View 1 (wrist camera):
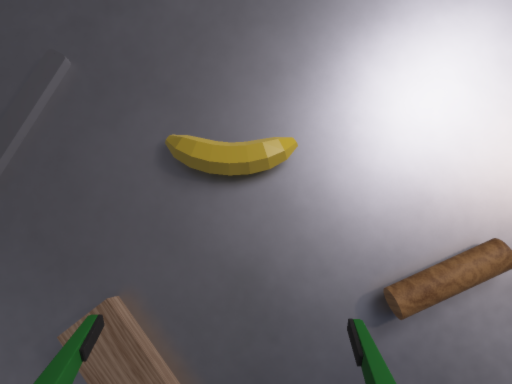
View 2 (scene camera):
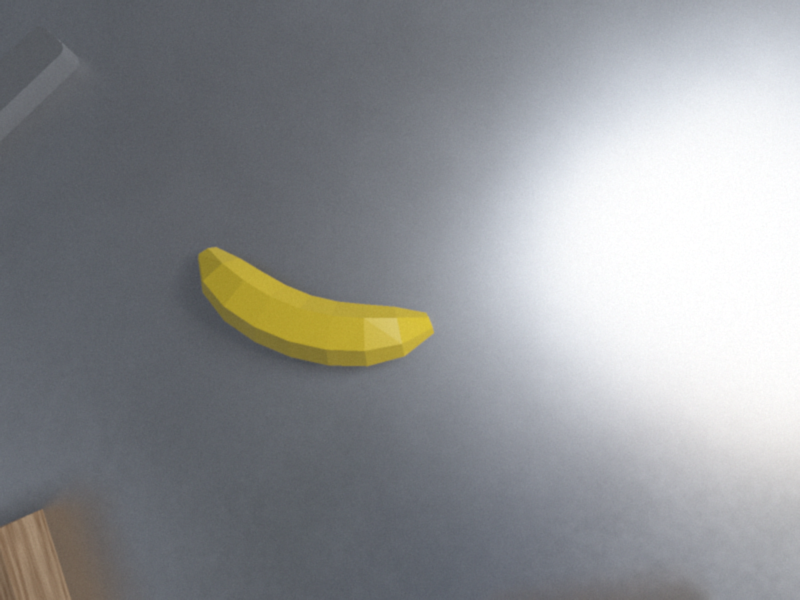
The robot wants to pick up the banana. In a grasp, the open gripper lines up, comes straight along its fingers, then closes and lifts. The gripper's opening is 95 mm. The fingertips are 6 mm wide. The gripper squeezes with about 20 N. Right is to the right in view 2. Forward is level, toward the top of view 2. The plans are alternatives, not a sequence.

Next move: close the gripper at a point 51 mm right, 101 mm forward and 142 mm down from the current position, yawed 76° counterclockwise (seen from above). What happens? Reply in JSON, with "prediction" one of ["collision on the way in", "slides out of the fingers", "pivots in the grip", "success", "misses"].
{"prediction": "success"}

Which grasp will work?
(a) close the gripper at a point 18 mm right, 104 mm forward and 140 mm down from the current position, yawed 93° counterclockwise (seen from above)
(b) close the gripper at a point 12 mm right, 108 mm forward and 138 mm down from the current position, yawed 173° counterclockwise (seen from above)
(a)

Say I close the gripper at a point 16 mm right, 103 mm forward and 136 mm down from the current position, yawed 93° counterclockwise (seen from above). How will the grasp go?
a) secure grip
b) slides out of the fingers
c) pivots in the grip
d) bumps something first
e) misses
a

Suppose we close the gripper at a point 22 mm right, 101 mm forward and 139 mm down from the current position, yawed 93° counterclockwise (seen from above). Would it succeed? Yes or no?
Yes

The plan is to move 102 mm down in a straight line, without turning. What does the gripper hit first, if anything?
Nothing

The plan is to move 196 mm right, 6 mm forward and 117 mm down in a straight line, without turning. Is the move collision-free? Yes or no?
Yes

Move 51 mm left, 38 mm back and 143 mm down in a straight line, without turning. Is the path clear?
No
